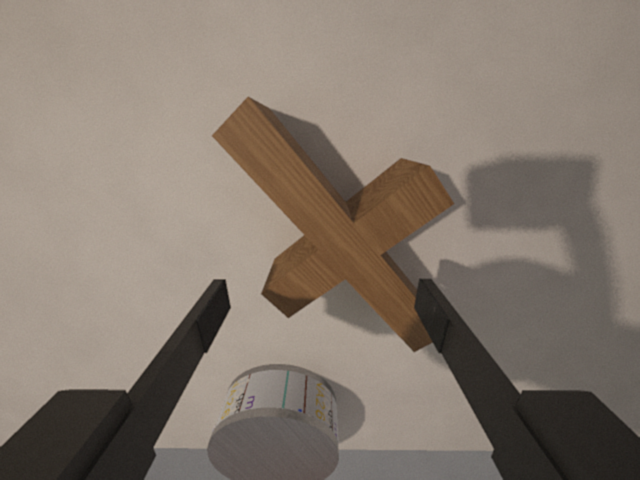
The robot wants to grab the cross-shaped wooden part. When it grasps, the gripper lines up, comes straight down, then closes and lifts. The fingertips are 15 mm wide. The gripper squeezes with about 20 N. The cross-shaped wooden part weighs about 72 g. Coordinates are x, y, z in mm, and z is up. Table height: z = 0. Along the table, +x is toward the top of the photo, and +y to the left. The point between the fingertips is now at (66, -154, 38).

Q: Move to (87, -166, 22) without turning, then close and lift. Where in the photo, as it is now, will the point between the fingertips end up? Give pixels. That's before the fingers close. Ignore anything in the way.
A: (349, 232)

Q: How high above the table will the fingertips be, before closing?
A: 22 mm

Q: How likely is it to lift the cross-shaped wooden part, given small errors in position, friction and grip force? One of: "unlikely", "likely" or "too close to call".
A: likely
